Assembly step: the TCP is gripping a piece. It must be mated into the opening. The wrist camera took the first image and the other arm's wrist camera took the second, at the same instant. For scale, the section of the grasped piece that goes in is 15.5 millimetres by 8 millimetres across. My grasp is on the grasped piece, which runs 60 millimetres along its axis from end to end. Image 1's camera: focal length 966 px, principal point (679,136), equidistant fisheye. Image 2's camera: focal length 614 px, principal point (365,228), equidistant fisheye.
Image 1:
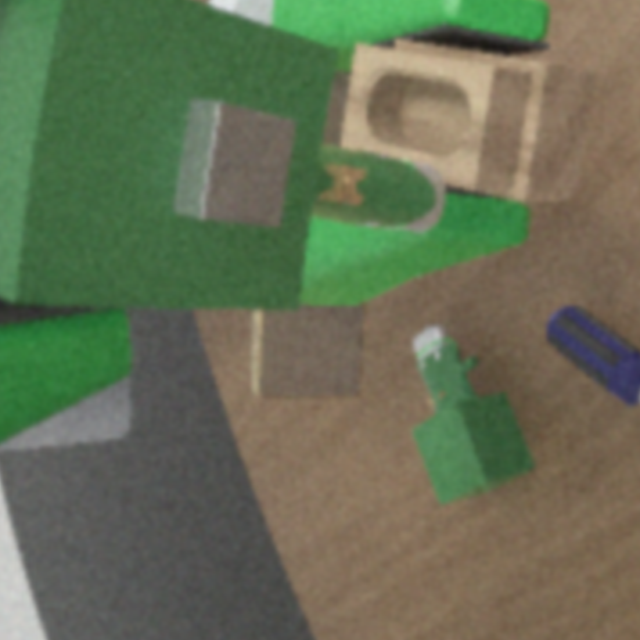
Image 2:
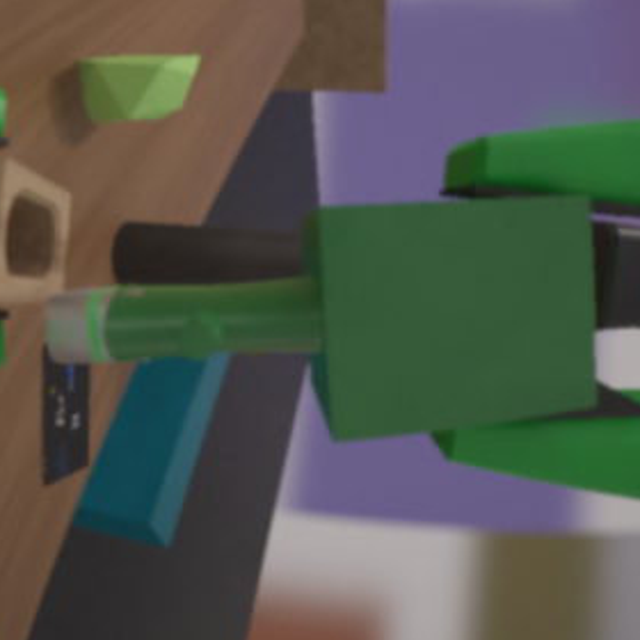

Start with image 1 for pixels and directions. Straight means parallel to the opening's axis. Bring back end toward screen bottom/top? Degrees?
Toward screen bottom, 7°
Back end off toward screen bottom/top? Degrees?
Toward screen top, 7°
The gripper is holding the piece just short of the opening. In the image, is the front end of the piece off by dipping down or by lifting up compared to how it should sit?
down
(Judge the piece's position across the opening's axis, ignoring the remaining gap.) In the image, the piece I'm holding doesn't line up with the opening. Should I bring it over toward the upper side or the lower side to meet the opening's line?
upper
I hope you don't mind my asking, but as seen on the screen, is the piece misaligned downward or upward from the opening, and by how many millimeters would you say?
Downward, 10.0 mm
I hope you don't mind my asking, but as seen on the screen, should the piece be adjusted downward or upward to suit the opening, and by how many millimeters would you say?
Upward, 10.0 mm
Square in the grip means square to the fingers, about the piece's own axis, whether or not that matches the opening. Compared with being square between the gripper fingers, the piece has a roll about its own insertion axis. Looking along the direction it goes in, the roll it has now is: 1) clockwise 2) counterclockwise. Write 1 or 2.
1
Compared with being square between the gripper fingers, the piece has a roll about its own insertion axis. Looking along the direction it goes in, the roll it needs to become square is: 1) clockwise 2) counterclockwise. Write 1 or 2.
2
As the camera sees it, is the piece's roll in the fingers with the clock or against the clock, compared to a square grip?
with the clock
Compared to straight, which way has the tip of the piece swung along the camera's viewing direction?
Away from the camera
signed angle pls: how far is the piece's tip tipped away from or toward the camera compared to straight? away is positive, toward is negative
+2°
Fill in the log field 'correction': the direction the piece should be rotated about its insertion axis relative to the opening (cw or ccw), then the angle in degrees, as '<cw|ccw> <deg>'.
cw 5
